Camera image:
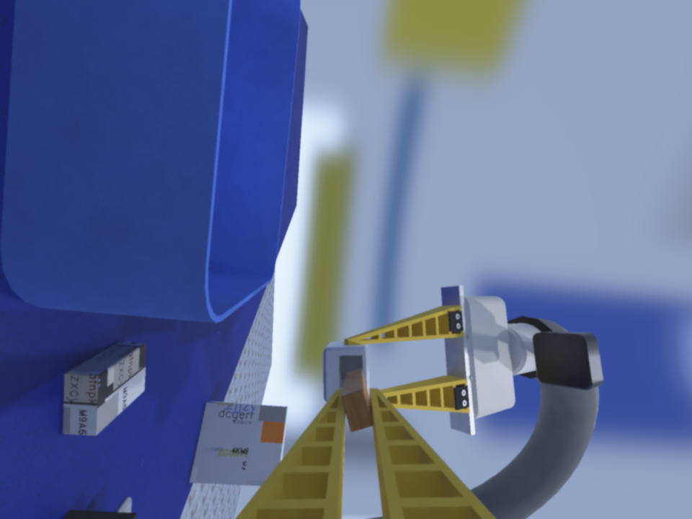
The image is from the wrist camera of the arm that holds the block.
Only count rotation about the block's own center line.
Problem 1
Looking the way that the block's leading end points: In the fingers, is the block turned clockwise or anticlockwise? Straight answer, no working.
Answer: anticlockwise

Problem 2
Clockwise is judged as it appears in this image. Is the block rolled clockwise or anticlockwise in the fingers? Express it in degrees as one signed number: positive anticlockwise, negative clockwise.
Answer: 15

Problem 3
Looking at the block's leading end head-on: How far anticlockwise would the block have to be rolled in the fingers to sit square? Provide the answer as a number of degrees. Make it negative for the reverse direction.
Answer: 15

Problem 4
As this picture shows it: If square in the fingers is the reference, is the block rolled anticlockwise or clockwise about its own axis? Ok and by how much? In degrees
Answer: anticlockwise, 15 deg
